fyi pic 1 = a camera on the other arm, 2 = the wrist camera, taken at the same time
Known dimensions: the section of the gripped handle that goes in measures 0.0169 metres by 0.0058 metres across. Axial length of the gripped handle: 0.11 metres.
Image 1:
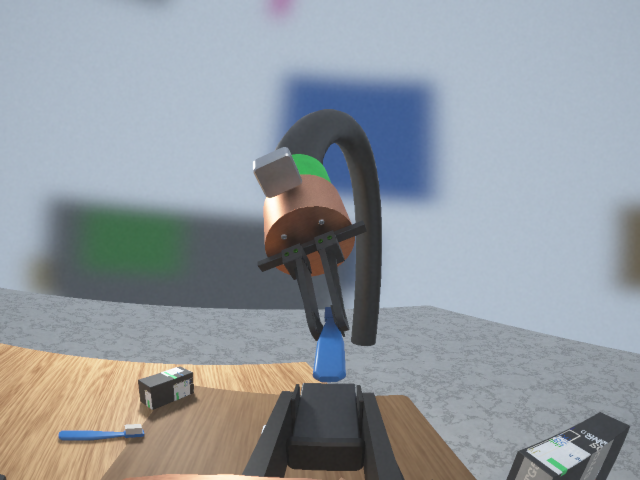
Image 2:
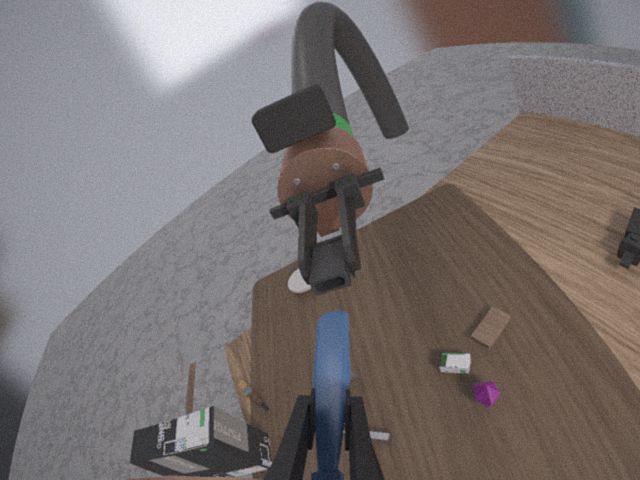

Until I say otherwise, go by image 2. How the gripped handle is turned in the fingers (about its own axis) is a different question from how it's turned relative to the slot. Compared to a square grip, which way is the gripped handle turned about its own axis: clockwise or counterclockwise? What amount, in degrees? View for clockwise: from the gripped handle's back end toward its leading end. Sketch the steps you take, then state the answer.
Across its leading end, its midline runs from [324, 315] to [342, 311]
Square in the fingers, that would run from [323, 313] to [342, 313]
So it's rolled about 20° counterclockwise
Answer: 20° counterclockwise
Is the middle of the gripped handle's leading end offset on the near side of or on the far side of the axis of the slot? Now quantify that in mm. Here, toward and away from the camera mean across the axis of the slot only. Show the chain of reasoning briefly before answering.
Image 2: leading end at [332, 313], slot at [330, 284]
Image 1: leading end at [329, 379], slot at [328, 393]
Let g be the gap along the axis, d the offset away from image 2's camera, and s the offset to the right in image 2
s ≈ 2.1 mm
In image 2 it looks 15.7 mm out along the axis: 0.63 g + 0.78 d - 0.01 s = 15.7
In image 1 it looks 7.2 mm out along the axis: 0.57 g - 0.75 d - 0.34 s = 7.2
Solving: g = 19.6 mm, d = 4.3 mm
Answer: 4.3 mm to the far side
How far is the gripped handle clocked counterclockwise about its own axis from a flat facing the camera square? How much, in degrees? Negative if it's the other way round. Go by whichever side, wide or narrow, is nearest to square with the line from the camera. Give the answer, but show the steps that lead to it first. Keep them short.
Across its leading end, its midline runs from [324, 315] to [342, 311]
Square to the camera, that would run from [323, 313] to [342, 313]
So it's rolled about 21° counterclockwise
Answer: +21
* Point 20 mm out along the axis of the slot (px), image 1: [329, 370]
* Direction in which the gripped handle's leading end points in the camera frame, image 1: [-0.05, 0.11, -0.99]
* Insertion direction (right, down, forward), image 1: [-0.05, 0.11, -0.99]
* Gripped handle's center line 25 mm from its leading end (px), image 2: [332, 350]
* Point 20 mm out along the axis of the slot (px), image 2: [329, 308]
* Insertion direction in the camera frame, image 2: [0.05, -0.51, 0.86]
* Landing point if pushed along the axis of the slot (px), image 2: [333, 290]
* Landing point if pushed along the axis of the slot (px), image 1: [327, 402]
